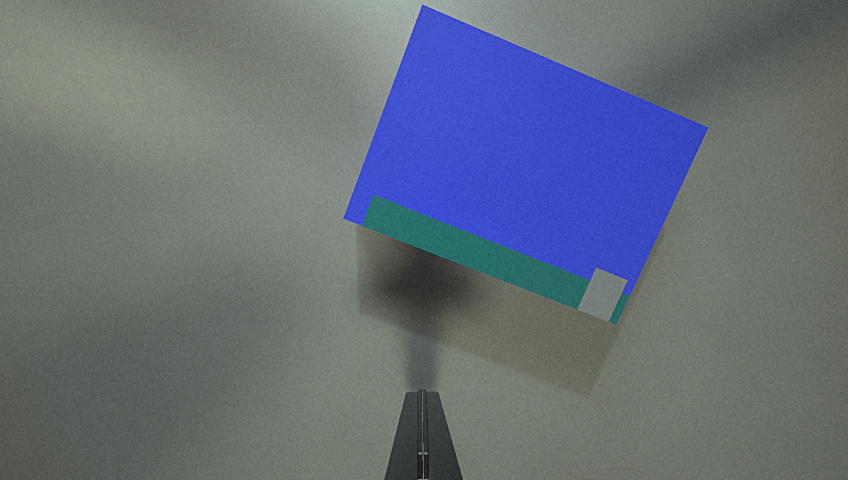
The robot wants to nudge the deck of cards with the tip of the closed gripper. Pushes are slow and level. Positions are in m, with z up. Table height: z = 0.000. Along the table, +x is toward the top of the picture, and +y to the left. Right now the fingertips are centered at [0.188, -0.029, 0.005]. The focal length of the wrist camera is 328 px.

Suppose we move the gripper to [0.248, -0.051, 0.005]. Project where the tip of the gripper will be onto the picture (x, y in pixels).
[494, 211]

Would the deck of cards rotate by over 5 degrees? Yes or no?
No

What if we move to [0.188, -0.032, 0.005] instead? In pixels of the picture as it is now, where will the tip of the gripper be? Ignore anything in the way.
[433, 399]

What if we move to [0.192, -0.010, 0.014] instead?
[357, 402]
